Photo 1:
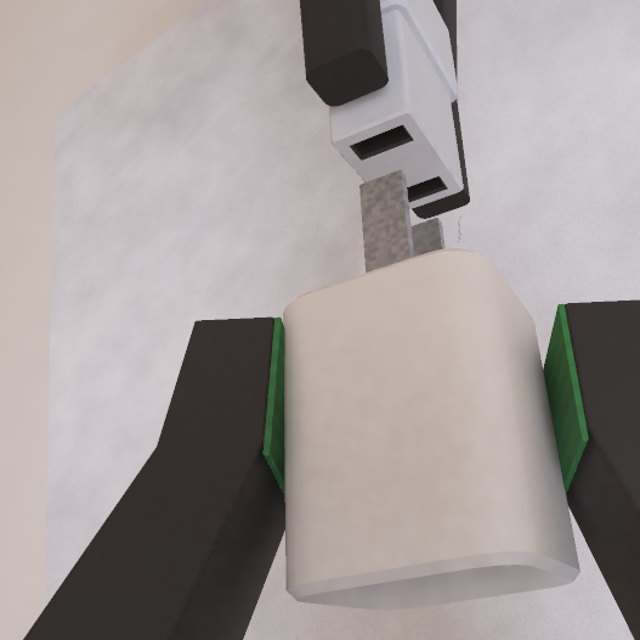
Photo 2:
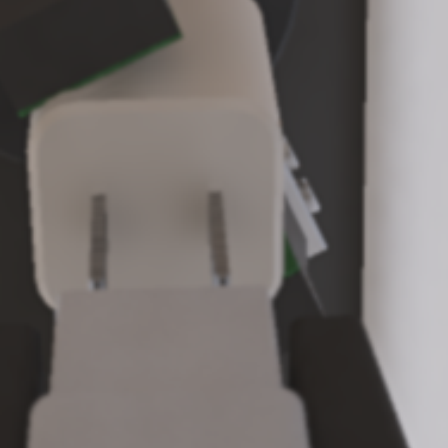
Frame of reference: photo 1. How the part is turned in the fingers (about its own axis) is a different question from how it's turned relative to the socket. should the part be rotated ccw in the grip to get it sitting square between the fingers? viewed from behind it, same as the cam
no
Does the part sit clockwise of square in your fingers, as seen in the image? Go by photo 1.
No
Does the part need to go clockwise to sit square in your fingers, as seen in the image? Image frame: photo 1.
Yes
